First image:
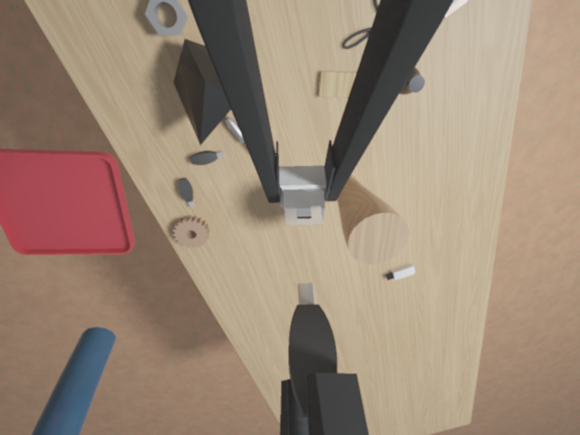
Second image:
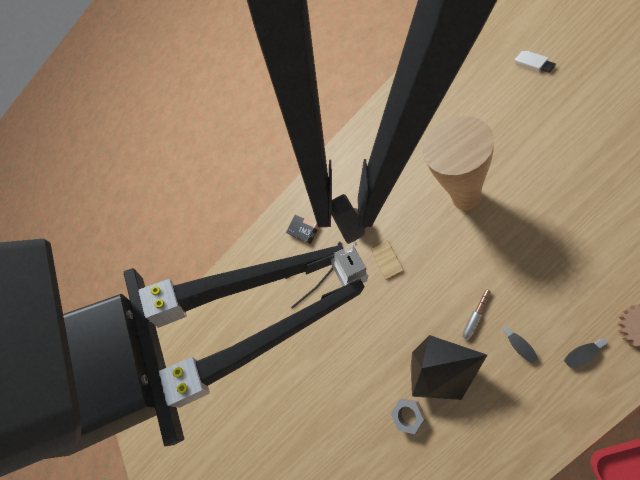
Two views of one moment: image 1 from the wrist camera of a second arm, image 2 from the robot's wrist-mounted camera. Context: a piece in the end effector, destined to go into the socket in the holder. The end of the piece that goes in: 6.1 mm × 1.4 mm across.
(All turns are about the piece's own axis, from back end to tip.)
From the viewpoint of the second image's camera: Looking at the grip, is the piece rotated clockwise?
No
